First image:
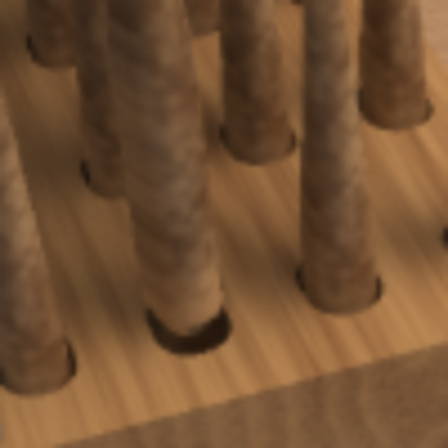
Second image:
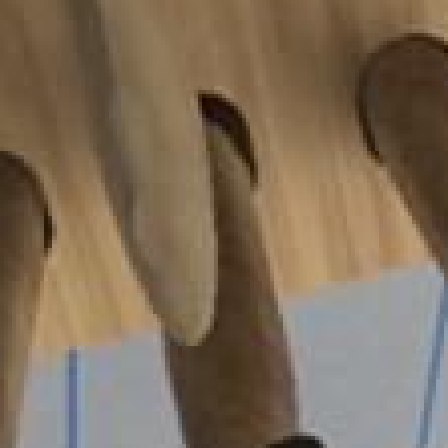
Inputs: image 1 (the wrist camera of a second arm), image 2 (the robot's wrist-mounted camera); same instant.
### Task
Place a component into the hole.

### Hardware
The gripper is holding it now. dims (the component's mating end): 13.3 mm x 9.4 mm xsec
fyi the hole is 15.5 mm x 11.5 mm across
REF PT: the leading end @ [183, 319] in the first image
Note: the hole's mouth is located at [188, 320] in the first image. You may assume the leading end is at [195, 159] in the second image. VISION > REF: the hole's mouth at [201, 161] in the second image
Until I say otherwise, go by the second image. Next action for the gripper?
Roll the component 17.9° clockwise, as seen from its back end. Then push it straight in.
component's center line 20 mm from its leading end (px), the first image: [170, 208]
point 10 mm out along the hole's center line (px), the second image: [208, 203]
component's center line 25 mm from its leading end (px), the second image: [214, 272]
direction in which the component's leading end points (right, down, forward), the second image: [-0.05, -0.64, 0.76]
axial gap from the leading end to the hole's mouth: 0.2 mm
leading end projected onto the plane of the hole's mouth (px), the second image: [195, 158]
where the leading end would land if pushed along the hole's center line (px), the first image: [184, 320]
